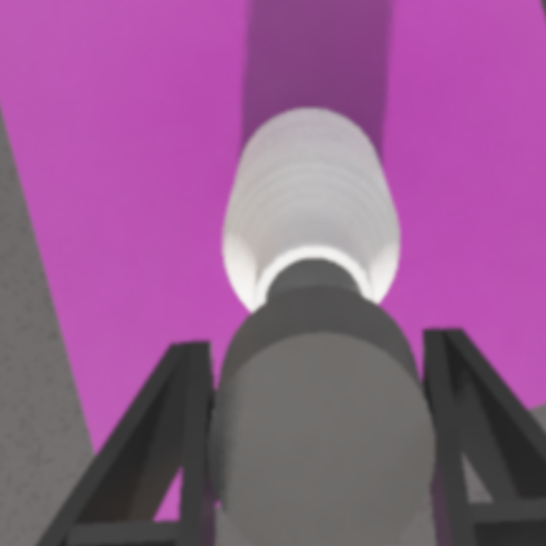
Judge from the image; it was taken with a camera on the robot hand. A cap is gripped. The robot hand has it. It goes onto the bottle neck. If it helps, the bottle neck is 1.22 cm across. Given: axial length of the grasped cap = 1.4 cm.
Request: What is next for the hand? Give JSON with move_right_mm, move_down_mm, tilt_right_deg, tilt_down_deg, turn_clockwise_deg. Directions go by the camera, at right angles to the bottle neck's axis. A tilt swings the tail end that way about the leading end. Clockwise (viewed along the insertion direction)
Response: {"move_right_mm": -0.2, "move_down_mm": -0.2, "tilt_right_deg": 0, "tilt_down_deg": 0, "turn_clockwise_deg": 0}
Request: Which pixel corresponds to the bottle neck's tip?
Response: (314, 308)
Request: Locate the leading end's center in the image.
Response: (318, 386)
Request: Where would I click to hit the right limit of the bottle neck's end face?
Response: (376, 308)
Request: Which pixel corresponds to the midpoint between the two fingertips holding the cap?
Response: (318, 381)
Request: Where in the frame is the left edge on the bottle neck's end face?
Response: (251, 308)
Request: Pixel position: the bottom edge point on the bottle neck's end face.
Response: (313, 372)
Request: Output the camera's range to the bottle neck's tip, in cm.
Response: 14.6 cm
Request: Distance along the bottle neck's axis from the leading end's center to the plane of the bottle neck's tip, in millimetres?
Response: Can't tell exactly when looking along the axis: probably 17 to 32 mm. A look from the side would settle it.
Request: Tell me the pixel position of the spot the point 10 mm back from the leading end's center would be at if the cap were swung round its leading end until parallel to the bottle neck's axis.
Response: (320, 429)
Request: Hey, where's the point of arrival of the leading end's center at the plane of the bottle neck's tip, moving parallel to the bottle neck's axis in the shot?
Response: (315, 311)
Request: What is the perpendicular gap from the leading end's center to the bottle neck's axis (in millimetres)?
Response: 0
